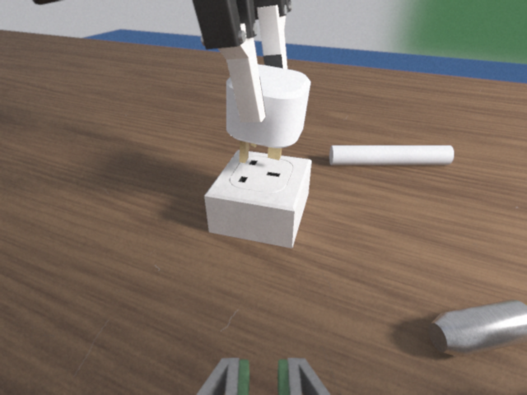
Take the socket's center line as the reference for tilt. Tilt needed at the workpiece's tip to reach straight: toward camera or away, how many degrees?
Toward, 3°
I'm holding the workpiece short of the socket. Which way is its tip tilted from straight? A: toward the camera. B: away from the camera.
B
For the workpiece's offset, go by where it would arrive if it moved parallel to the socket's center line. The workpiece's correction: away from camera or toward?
Toward the camera.
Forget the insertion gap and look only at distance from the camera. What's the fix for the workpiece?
Move it toward the camera.
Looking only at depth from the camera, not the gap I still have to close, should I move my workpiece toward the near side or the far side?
Toward the near side.
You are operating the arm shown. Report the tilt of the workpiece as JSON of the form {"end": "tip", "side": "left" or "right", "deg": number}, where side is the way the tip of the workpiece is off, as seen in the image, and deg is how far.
{"end": "tip", "side": "left", "deg": 4}
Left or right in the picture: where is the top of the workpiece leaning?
Right
